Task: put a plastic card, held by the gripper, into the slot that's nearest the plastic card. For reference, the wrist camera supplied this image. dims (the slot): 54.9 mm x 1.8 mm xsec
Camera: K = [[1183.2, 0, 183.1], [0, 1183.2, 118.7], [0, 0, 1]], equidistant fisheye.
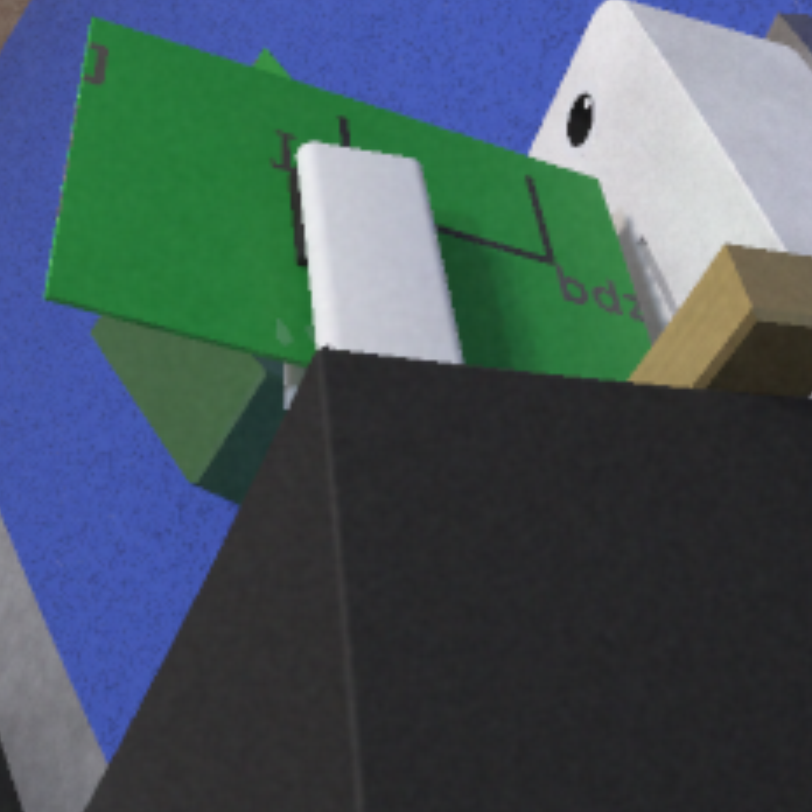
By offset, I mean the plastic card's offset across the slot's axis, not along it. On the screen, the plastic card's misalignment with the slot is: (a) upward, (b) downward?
(a) upward
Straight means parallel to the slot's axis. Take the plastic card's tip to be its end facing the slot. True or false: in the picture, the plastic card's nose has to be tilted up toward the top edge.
True
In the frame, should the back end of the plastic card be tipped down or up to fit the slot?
down
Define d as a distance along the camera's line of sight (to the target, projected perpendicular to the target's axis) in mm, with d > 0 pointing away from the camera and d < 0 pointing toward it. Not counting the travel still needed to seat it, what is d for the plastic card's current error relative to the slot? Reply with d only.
5
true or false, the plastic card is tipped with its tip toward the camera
false
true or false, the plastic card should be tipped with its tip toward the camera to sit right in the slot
true
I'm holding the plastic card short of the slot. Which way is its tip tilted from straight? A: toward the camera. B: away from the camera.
B
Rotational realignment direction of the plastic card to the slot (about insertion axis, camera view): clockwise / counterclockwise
counterclockwise
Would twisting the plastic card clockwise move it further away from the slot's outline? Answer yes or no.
Yes
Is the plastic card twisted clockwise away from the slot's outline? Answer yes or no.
Yes
